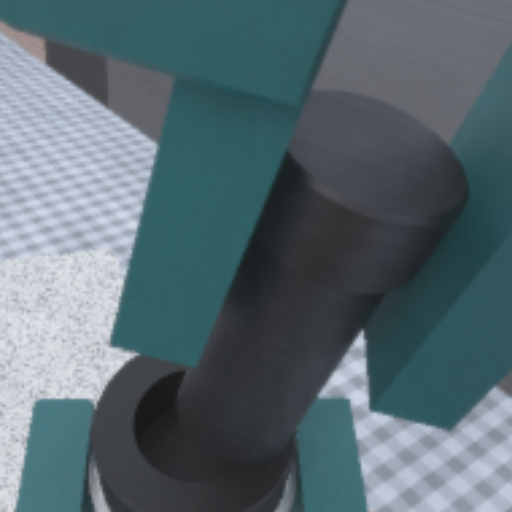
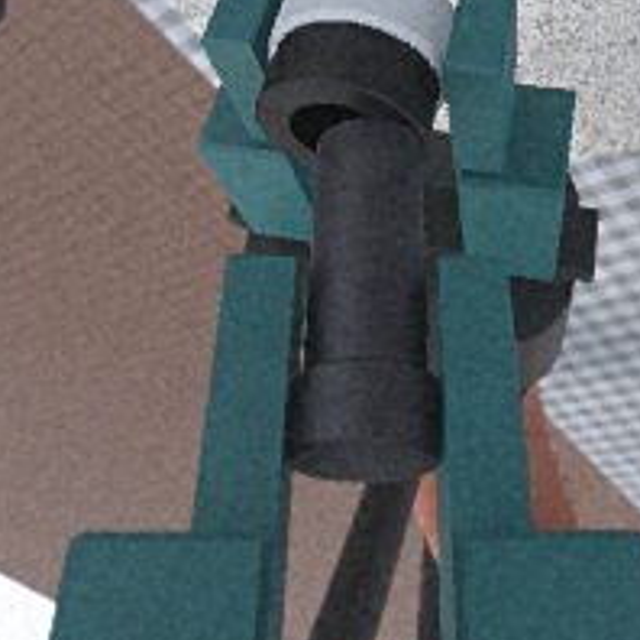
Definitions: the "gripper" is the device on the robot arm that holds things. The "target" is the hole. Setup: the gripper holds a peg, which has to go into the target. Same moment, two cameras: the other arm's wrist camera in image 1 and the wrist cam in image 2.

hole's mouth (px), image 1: (195, 422)
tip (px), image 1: (234, 410)
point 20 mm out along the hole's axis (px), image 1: (197, 334)
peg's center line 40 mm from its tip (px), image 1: (356, 178)
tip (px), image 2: (369, 149)
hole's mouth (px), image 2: (340, 134)
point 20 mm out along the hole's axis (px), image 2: (305, 255)
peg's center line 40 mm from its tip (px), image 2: (365, 432)
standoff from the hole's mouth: 2.2 mm
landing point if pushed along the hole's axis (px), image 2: (372, 137)
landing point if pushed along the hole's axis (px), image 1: (233, 418)
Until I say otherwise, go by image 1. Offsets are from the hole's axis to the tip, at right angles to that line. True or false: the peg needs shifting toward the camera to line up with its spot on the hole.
True
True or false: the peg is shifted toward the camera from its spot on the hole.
False
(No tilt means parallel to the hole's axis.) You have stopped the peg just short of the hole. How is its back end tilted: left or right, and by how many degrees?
Right, 12°
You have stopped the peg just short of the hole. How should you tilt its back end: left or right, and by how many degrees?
Left, 12°
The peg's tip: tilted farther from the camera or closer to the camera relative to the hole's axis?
closer
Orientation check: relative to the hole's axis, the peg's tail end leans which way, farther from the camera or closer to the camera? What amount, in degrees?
farther, 3°
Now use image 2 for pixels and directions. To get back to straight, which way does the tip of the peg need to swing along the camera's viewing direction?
Toward the camera
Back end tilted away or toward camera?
toward
